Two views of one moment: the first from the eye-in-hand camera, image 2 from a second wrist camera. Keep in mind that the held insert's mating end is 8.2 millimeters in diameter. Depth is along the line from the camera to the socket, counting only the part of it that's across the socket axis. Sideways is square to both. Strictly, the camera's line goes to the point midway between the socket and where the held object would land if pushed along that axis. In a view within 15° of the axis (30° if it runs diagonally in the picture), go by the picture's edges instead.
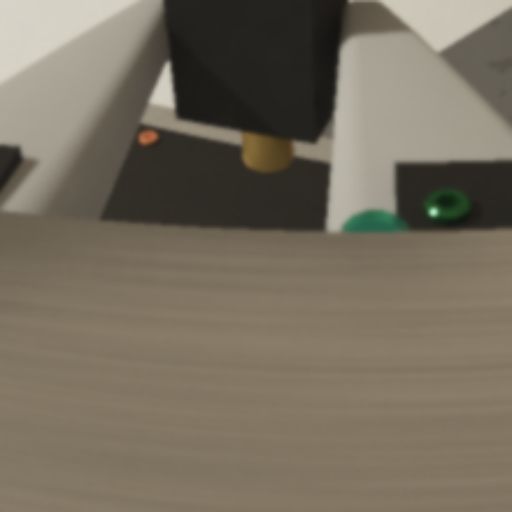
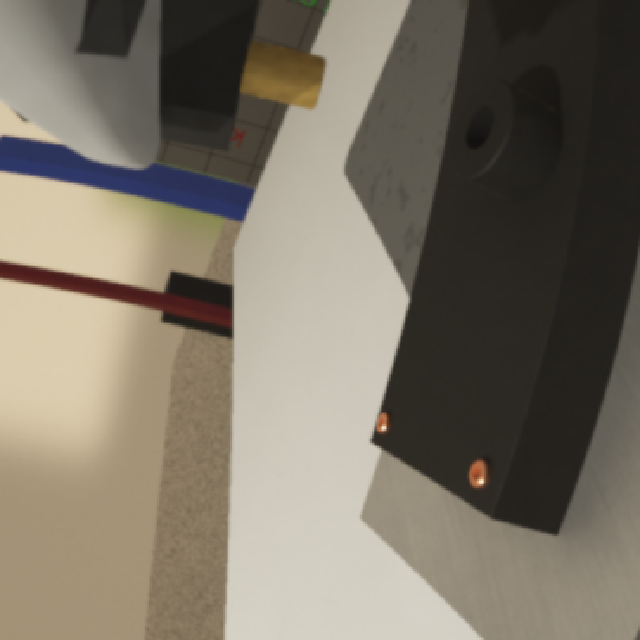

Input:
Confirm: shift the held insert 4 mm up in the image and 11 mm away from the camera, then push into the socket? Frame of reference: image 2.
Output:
Not yet. Tilt the held insert's back end 5° up in the image and 7° toward the camera, pivoting on its tip. Then make that move, and guide it straight in.
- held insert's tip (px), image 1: (269, 158)
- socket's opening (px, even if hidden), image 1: (337, 251)
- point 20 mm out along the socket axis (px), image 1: (332, 177)
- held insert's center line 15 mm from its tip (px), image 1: (263, 77)
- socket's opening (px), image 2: (479, 127)
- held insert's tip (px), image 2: (319, 83)
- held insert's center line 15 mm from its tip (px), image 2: (212, 60)
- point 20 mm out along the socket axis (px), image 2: (372, 80)
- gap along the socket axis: 30 mm
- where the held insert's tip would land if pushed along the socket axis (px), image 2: (499, 160)
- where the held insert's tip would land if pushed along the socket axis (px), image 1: (284, 274)

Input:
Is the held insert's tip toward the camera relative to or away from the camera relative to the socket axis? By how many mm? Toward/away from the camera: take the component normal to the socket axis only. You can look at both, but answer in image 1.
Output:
5 mm toward

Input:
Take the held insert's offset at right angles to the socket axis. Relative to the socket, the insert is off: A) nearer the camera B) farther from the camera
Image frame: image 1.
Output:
A
